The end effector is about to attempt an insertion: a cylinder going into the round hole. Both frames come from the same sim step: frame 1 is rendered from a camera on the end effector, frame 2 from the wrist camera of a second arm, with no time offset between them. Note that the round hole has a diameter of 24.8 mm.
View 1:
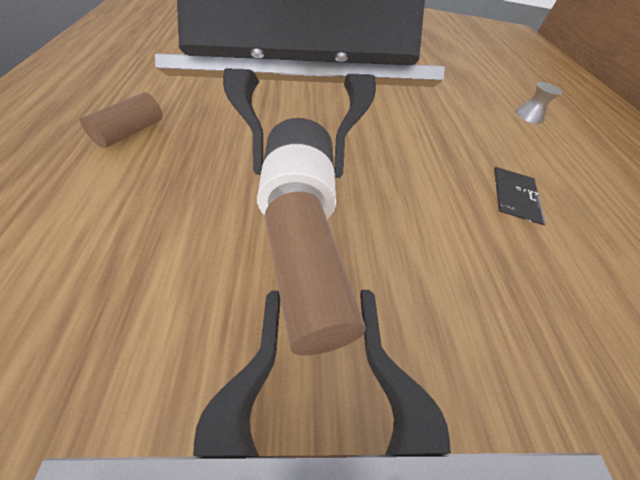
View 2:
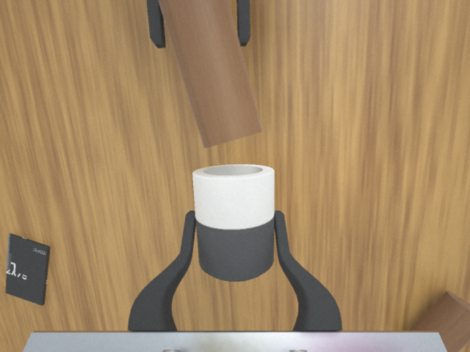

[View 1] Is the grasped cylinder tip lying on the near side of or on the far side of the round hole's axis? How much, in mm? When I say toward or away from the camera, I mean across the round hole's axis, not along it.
near side, 7.8 mm
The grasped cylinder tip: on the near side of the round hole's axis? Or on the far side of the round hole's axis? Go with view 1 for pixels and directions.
near side
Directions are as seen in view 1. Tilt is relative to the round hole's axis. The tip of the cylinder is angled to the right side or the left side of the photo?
It is angled to the left side.
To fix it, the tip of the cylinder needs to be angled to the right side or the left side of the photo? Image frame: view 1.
It needs to be angled to the right side.
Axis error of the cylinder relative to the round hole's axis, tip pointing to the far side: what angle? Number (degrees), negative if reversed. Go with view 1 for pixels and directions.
0
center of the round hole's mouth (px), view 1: (296, 204)
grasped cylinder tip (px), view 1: (293, 213)
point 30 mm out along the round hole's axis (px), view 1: (293, 262)
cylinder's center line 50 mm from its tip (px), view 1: (328, 340)
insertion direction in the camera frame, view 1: [-0.01, -0.79, 0.61]
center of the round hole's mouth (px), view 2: (233, 170)
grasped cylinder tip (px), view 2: (233, 140)
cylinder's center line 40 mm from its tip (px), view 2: (200, 25)
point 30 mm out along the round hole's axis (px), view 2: (230, 94)
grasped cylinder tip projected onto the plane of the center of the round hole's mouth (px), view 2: (234, 173)
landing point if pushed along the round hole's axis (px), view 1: (295, 190)
